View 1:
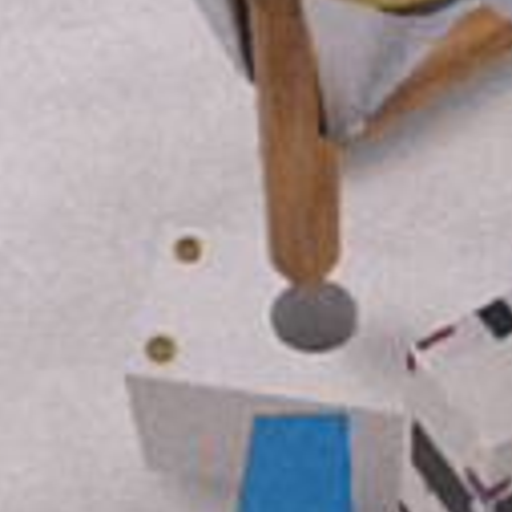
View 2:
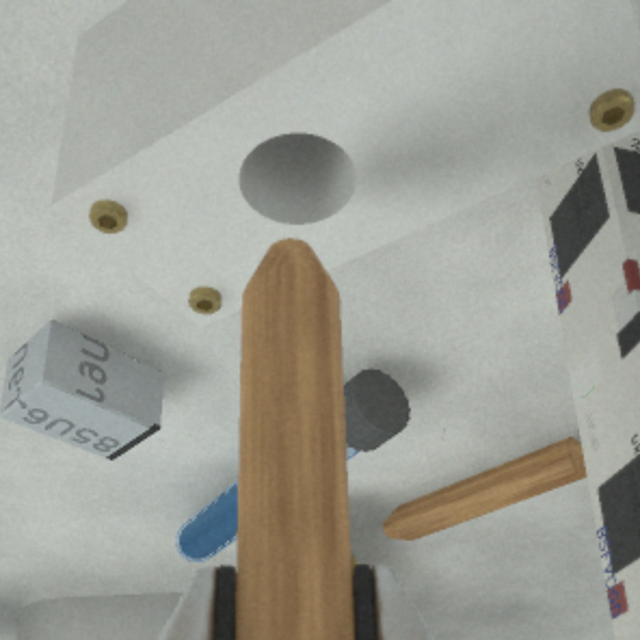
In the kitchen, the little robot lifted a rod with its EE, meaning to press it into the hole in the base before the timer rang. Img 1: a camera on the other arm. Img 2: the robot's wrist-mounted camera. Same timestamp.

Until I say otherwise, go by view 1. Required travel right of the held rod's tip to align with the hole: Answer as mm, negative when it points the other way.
1.3
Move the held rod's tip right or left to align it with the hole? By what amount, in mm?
1.3 mm right
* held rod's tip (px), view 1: (305, 275)
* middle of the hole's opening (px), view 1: (314, 315)
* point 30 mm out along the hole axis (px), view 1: (310, 211)
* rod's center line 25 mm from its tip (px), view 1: (301, 183)
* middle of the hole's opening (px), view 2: (297, 181)
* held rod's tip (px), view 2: (290, 255)
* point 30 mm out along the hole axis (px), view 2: (299, 366)
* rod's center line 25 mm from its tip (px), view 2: (292, 421)
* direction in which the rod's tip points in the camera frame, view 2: [-0.01, -0.90, 0.44]
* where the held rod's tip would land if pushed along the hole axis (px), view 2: (290, 186)
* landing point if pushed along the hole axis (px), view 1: (307, 314)
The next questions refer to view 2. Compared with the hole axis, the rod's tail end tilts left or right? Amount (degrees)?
0.4° right
